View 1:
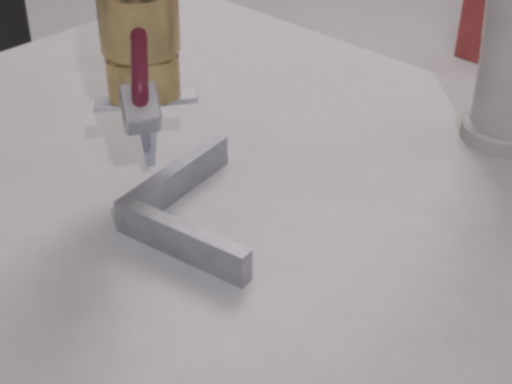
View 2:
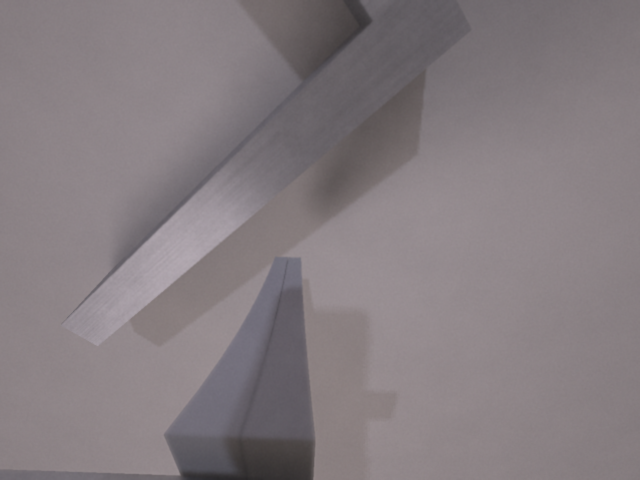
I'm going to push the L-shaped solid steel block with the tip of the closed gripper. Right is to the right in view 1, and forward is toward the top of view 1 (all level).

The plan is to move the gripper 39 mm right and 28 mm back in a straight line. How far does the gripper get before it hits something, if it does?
About 18 mm
